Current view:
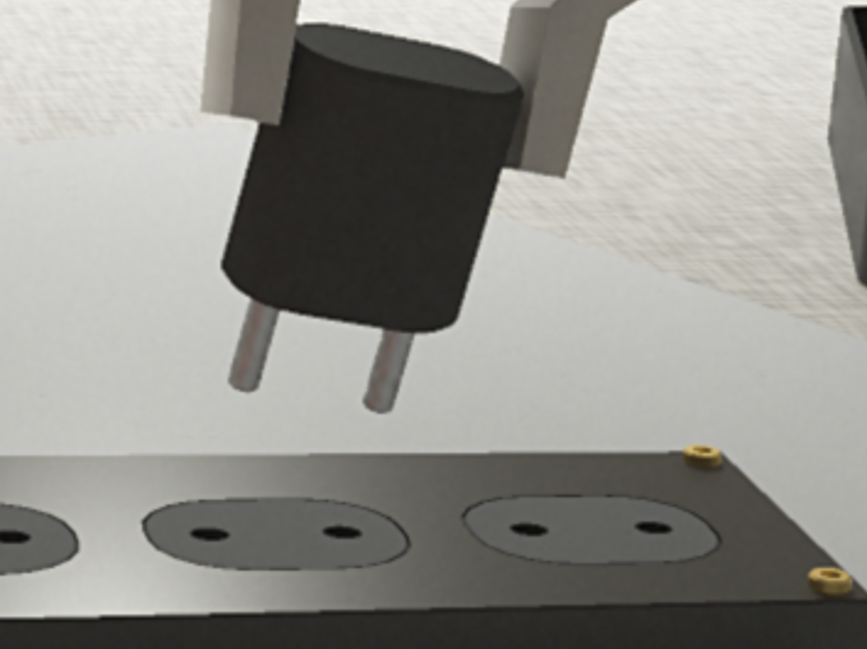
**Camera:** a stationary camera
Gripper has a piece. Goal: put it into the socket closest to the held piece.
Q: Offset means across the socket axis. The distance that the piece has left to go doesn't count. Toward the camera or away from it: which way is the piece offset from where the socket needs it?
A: Toward

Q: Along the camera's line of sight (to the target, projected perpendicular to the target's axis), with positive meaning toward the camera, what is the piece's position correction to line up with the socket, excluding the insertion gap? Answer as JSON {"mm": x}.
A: {"mm": -14.7}

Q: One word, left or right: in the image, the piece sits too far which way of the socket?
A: right

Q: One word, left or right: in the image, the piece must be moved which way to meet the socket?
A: left

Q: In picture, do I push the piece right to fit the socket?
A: No

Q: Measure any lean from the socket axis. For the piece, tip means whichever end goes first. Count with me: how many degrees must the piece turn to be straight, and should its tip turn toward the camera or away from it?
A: 5 degrees, toward the camera.

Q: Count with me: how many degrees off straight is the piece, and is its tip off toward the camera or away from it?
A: 5 degrees, away from the camera.

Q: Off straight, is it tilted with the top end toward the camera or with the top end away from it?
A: Top toward

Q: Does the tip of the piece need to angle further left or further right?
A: Further right

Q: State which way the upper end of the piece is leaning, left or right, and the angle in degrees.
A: Right, 11 degrees

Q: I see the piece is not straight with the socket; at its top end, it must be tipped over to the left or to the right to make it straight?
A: It must be tipped to the left.
